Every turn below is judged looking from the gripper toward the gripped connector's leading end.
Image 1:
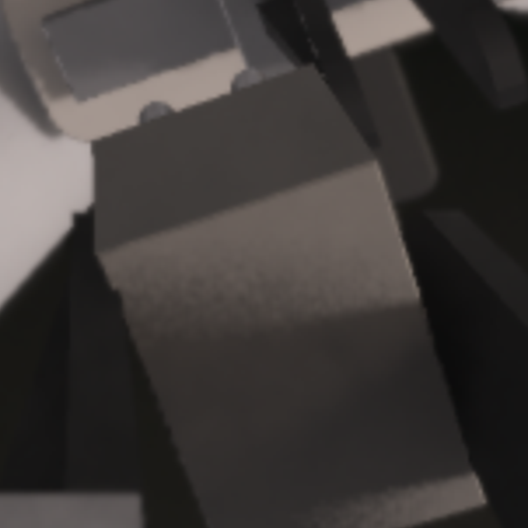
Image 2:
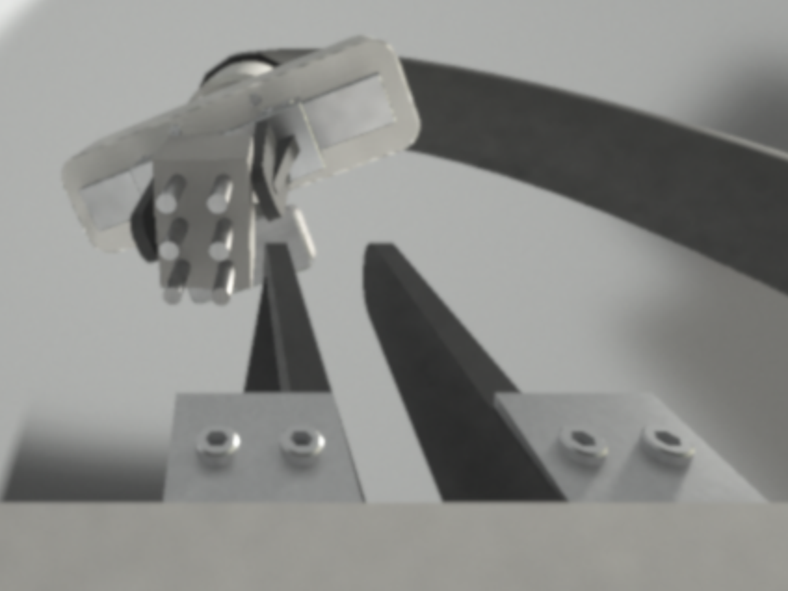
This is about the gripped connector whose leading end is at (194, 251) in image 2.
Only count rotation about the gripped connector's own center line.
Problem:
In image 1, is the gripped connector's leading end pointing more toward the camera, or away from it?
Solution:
away
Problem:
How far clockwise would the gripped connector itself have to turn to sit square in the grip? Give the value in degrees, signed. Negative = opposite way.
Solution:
+21
